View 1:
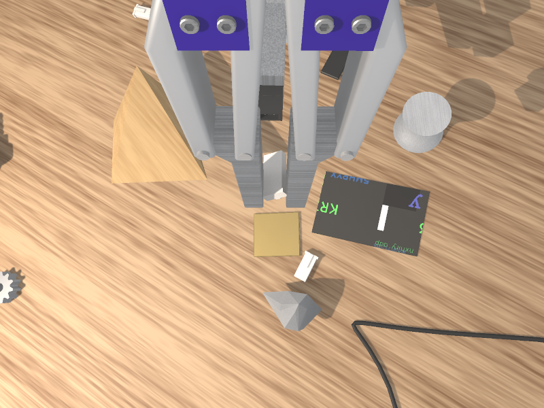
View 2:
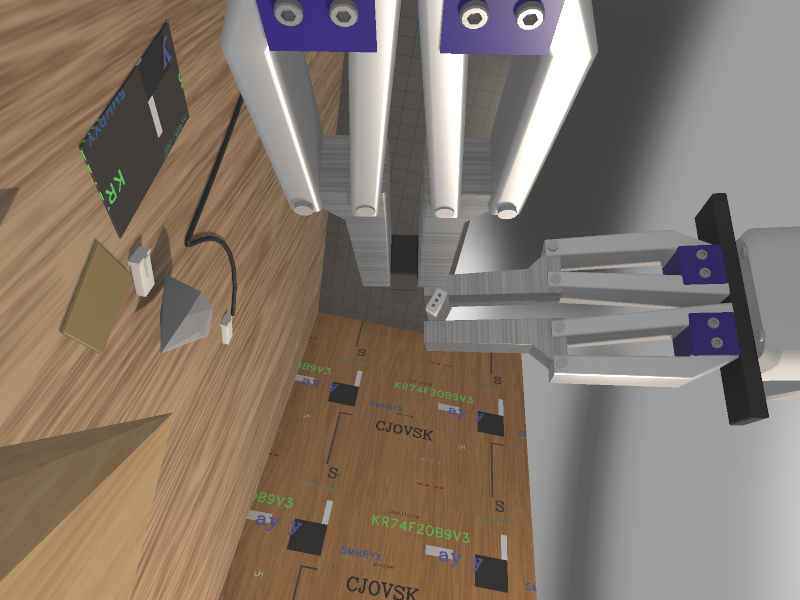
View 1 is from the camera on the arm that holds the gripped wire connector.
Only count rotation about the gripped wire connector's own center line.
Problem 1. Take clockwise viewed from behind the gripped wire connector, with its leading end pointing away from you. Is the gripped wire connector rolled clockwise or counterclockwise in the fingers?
Counterclockwise

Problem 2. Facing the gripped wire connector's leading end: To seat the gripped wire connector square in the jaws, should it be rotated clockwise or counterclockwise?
Counterclockwise

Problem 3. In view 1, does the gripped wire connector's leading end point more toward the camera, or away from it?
Away
